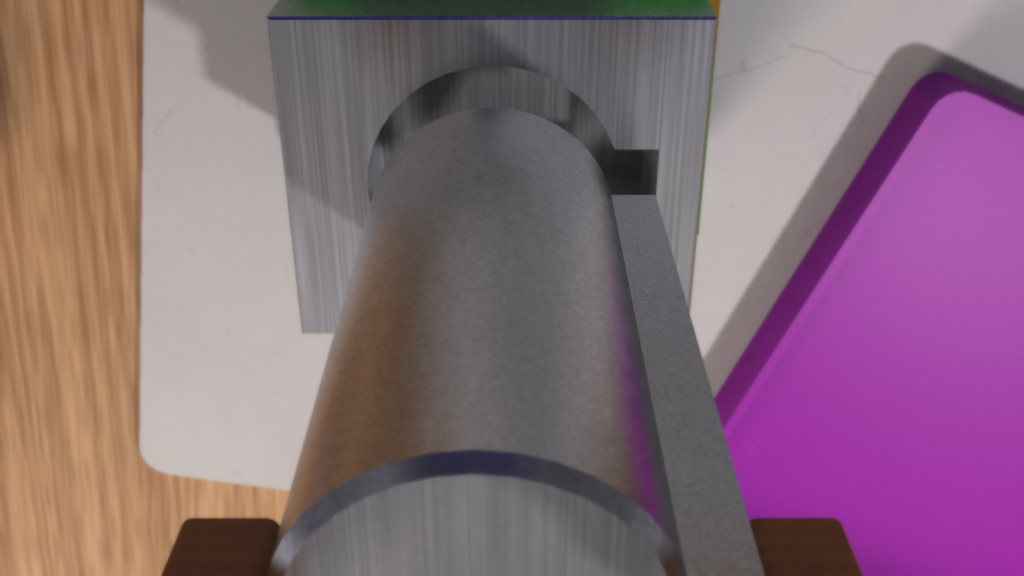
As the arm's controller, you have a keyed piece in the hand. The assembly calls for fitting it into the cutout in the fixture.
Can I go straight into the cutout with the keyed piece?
Yes. It's lined up and straight, so guide it straight in.
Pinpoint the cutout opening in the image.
(493, 188)
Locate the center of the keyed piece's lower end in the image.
(492, 220)
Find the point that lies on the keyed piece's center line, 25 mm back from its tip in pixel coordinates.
(489, 312)
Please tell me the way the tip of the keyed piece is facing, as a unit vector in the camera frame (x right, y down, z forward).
[0.00, -0.48, 0.88]
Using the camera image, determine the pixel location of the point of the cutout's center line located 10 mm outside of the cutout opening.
(492, 218)
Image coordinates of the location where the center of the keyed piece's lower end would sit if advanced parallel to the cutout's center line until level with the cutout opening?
(493, 189)
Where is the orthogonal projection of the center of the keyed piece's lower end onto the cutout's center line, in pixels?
(492, 219)
